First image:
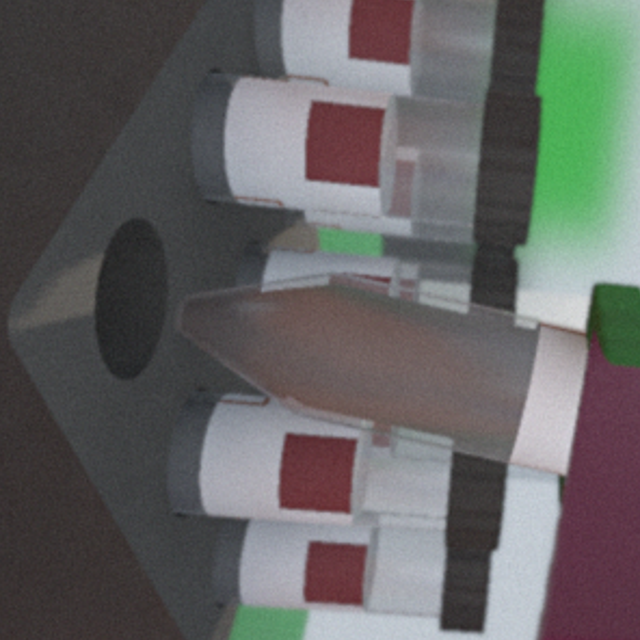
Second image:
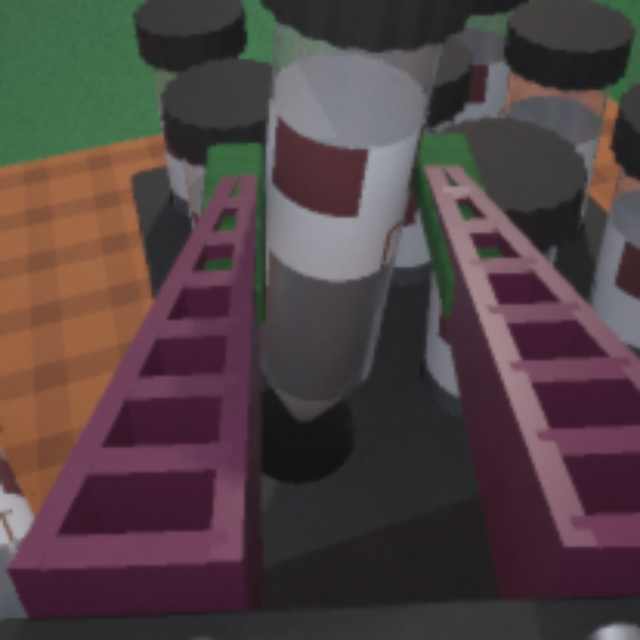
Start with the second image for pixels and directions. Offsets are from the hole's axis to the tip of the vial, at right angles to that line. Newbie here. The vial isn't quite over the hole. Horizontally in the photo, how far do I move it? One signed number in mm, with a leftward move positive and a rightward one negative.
+2 mm
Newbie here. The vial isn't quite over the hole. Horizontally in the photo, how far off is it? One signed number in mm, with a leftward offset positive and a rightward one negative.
-2 mm
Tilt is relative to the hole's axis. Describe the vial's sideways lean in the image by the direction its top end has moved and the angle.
Right, 6°
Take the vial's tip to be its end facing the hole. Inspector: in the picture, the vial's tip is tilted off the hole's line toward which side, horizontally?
Left
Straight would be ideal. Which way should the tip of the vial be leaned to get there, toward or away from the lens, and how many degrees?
Toward the lens, 4°
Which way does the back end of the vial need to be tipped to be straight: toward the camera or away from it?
The back end needs to be tipped away from the camera.
